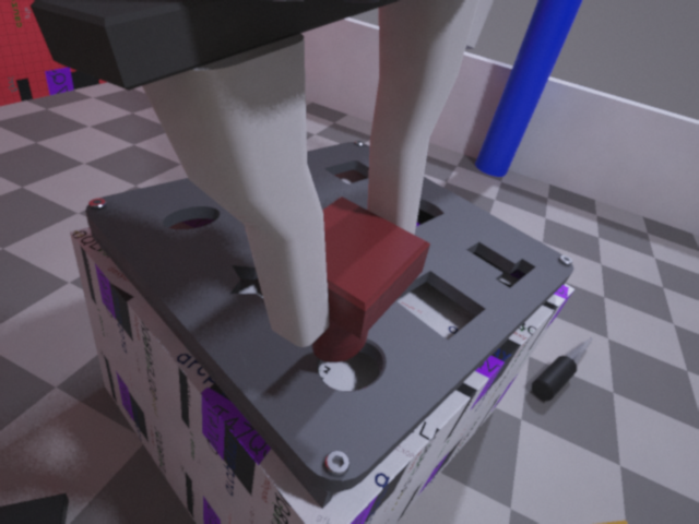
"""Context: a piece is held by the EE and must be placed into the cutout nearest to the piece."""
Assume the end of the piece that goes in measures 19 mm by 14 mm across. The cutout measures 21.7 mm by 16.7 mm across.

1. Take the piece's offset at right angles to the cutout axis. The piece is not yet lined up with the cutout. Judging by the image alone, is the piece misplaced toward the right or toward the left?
Toward the left

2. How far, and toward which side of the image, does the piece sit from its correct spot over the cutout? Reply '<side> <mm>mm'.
left 5.3mm

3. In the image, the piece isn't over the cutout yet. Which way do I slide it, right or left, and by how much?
Right, 5.3 mm

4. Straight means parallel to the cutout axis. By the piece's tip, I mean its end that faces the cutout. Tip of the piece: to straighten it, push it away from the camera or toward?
Toward

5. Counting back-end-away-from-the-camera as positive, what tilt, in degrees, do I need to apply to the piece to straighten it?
9 degrees

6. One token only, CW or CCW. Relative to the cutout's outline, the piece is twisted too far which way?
CCW

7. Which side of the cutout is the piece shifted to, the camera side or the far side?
The far side, 0.8 mm.

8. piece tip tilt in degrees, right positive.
4
